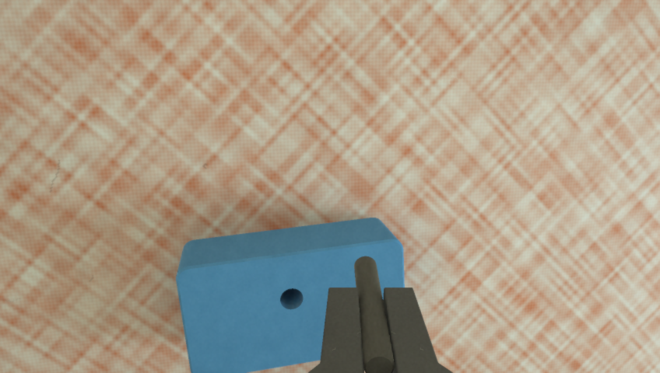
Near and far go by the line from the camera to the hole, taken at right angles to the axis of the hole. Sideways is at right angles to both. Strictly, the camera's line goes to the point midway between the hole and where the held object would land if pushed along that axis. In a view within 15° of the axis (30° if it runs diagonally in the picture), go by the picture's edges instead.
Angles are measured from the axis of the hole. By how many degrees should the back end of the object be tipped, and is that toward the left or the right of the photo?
12°, toward the right.
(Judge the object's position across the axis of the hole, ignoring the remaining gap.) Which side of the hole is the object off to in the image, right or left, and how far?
Right, 27.7 mm
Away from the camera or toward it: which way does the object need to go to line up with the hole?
away
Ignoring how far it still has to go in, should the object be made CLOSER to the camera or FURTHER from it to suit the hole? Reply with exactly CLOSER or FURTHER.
FURTHER
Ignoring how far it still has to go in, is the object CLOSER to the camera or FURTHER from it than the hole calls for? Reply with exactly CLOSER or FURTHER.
CLOSER
